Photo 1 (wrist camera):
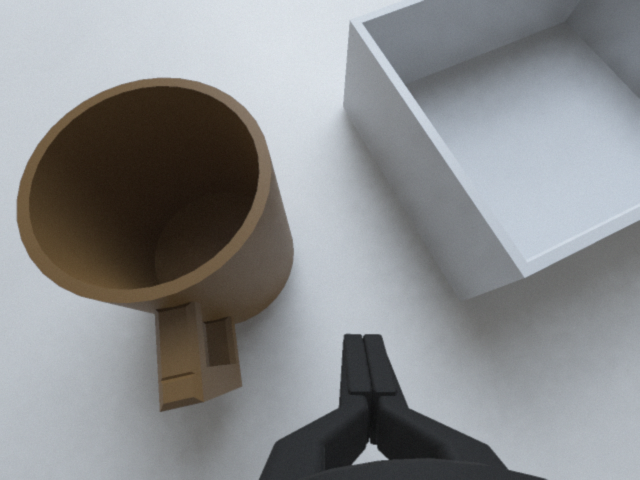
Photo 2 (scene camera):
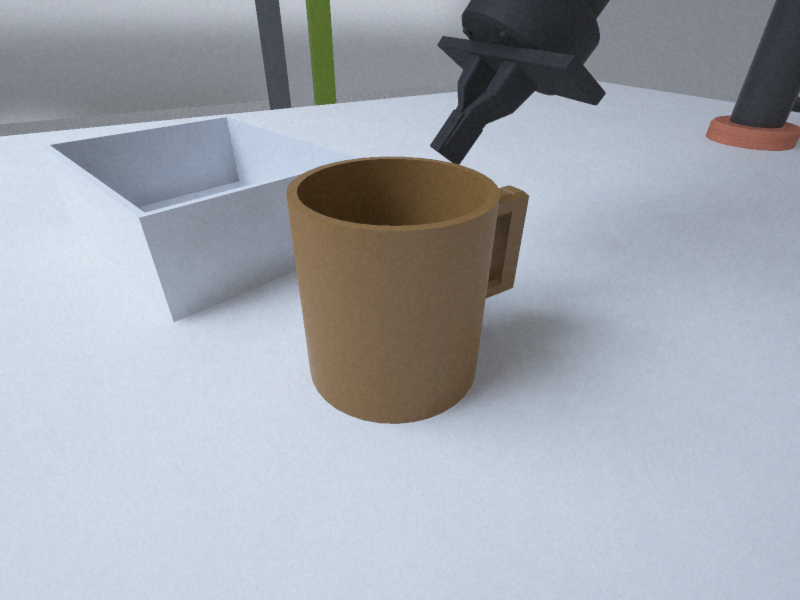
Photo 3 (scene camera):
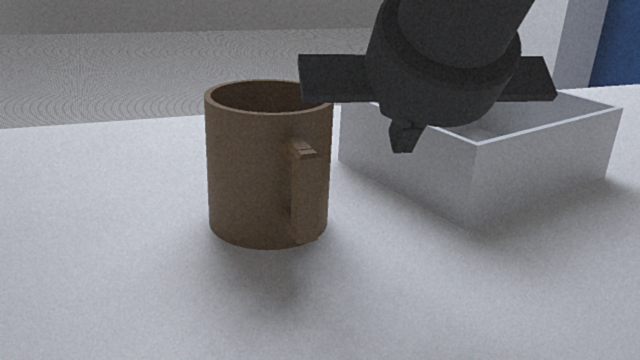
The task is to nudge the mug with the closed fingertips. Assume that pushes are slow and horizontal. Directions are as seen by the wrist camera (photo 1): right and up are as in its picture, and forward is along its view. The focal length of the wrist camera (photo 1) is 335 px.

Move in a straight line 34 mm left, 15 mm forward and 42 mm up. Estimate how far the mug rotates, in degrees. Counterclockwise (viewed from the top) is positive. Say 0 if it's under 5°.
17

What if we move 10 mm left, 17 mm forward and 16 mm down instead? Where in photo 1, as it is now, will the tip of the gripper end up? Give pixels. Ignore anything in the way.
(323, 389)

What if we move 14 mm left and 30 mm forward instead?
(312, 328)

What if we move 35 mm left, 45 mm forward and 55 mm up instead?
(263, 184)

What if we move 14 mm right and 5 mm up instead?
(412, 340)
